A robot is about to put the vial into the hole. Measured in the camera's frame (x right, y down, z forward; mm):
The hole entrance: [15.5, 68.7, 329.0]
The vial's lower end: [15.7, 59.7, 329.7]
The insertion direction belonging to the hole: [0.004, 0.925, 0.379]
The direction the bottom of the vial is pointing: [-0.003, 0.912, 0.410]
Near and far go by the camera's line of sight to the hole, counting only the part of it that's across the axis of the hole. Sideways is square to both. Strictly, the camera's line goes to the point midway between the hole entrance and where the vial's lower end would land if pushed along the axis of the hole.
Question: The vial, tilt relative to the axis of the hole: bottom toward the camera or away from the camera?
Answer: away

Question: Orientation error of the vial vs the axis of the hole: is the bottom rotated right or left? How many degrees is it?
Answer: left, 0.5°

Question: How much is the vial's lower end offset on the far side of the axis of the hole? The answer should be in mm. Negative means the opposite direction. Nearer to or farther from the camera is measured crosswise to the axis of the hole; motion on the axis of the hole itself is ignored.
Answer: 4.0
